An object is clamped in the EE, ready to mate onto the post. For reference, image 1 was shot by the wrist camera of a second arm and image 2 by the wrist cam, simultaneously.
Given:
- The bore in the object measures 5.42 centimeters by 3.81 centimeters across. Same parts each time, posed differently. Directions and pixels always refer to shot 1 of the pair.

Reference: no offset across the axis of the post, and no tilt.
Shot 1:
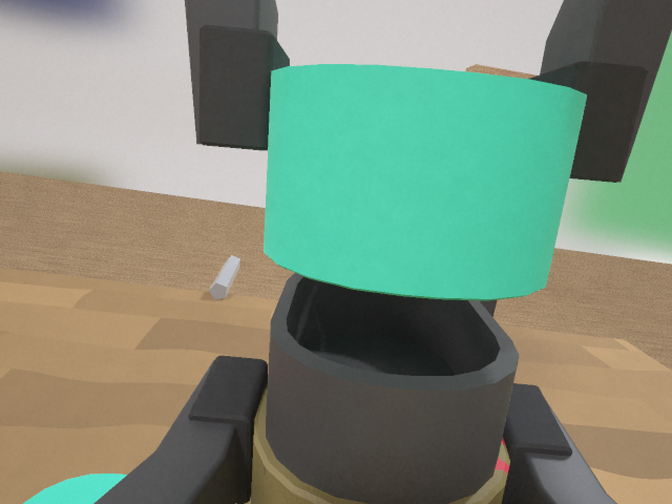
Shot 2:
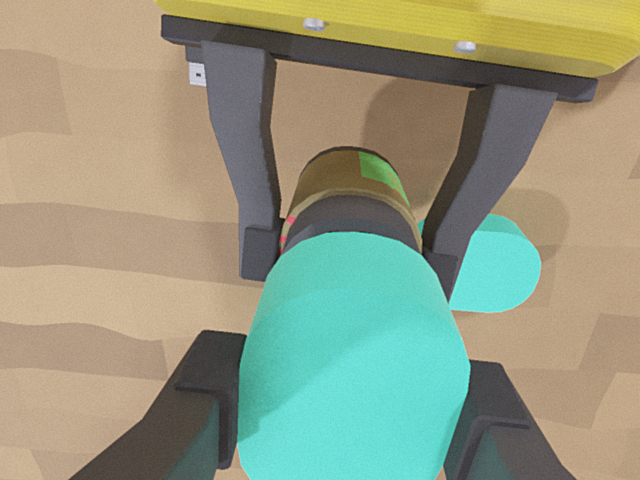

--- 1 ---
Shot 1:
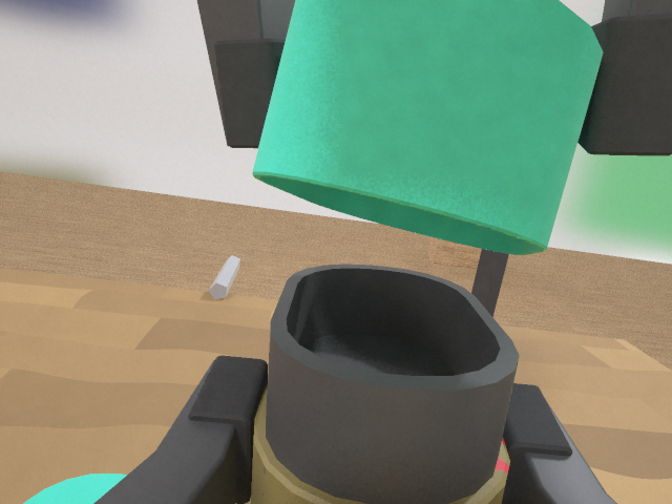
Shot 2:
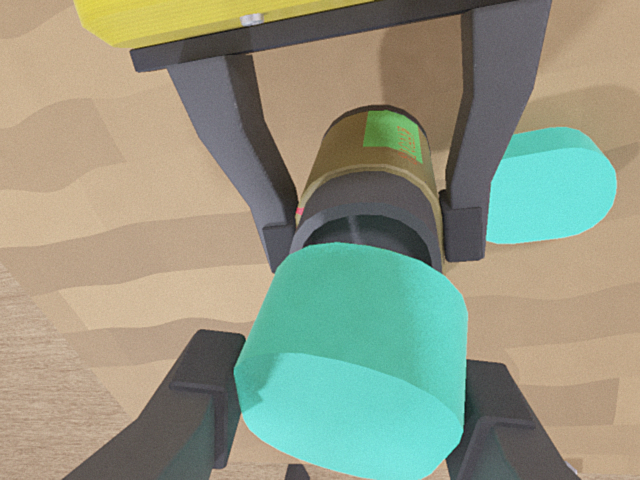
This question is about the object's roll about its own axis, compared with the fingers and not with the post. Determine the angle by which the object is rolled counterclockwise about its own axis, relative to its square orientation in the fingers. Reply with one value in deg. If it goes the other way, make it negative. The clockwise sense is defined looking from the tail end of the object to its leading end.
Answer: 2
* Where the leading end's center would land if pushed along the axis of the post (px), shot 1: (391, 313)
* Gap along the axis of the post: 15.7 mm

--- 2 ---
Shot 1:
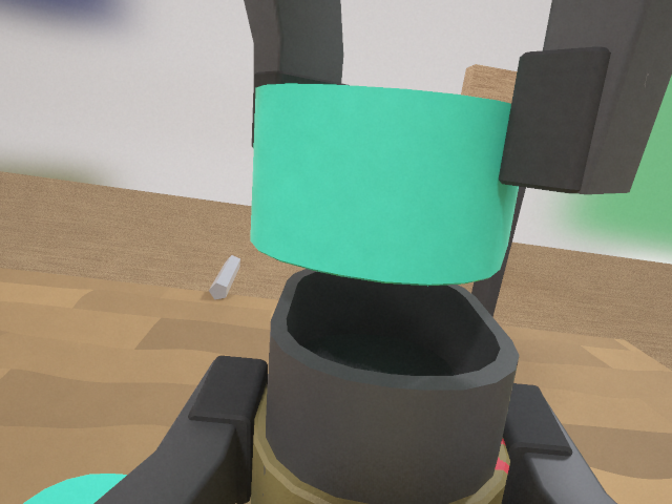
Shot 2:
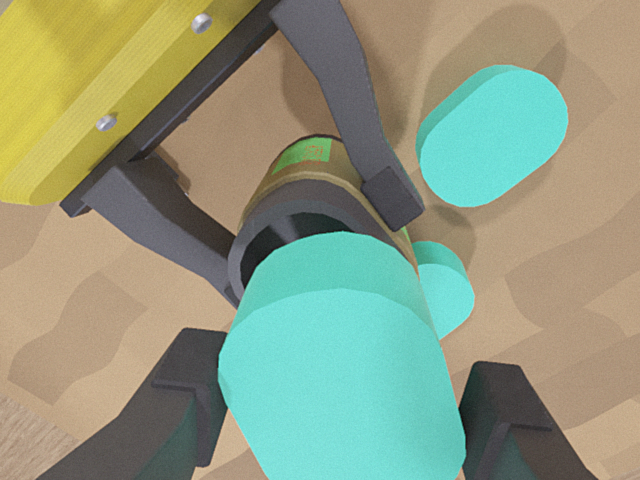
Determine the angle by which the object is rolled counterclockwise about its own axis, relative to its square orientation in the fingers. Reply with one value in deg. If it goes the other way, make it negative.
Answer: 24
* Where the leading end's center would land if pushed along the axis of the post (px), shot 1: (383, 292)
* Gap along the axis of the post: 10.6 mm

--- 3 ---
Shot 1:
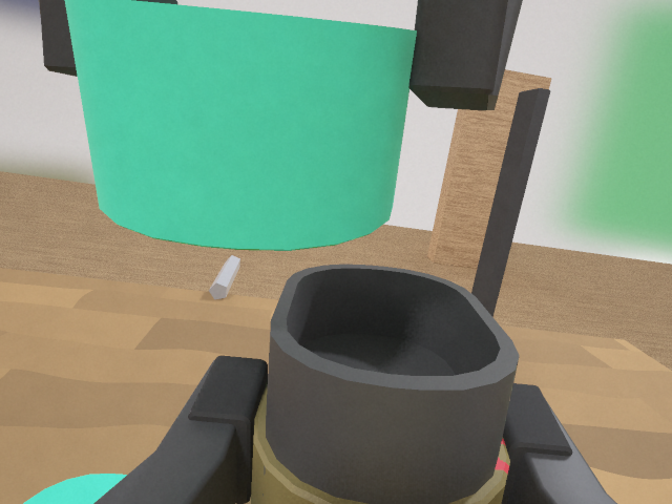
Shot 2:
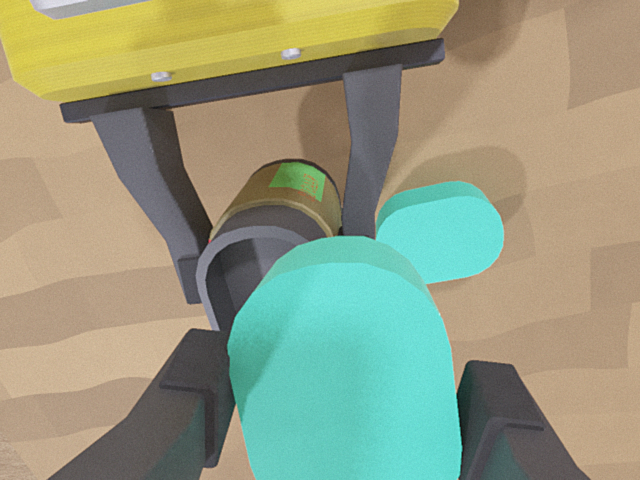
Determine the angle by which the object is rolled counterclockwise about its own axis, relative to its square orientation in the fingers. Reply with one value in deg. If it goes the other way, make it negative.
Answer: 16
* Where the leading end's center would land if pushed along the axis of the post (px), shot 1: (261, 294)
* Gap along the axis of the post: 20.6 mm

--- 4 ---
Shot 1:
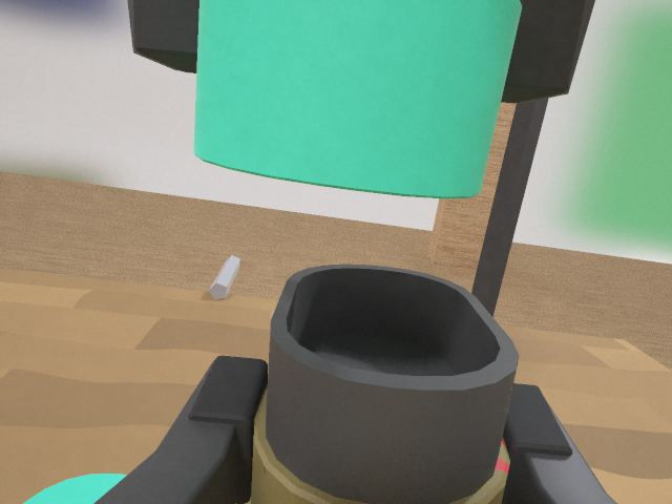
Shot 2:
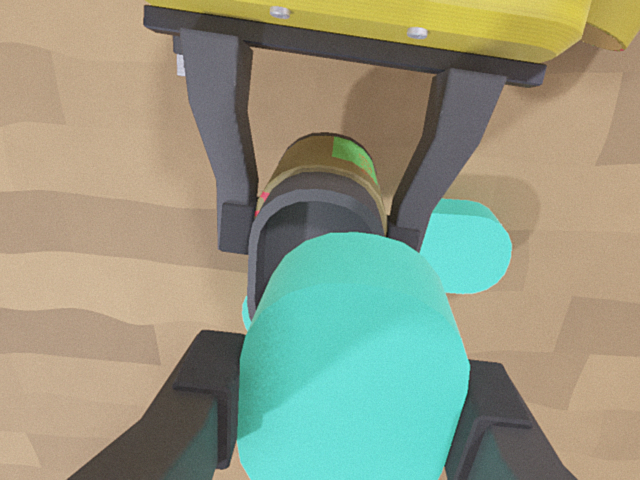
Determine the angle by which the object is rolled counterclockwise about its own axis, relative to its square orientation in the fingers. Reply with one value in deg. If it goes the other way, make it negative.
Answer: 0
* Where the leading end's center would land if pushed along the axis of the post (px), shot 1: (328, 297)
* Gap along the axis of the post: 23.3 mm

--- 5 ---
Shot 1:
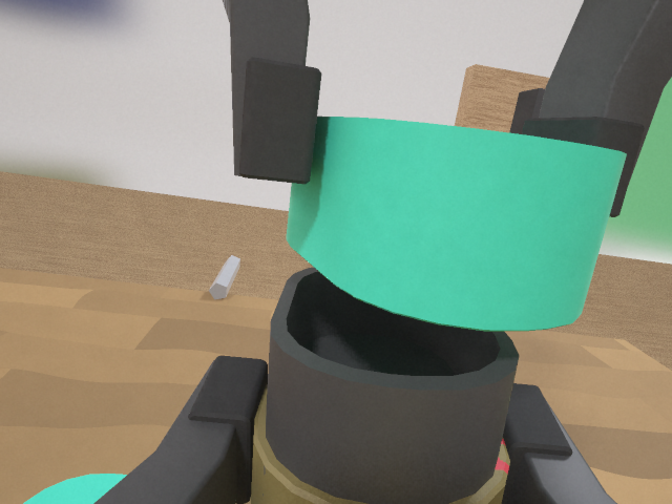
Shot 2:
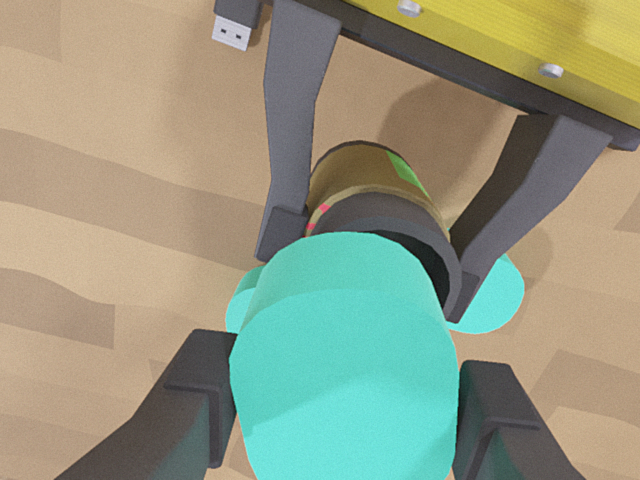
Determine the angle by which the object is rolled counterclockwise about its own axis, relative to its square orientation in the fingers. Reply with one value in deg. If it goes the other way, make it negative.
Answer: 11
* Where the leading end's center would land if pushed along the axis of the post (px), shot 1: (409, 301)
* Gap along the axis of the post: 6.9 mm
